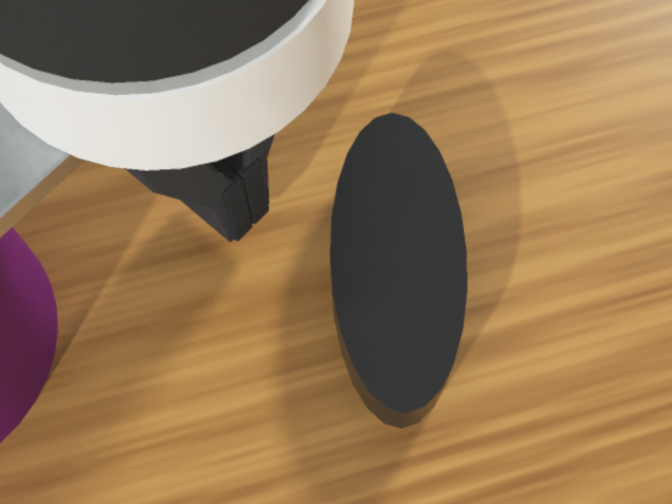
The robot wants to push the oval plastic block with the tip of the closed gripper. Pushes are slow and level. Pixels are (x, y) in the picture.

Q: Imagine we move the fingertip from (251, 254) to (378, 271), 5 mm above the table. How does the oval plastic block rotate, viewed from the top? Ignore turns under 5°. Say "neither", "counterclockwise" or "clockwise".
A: neither
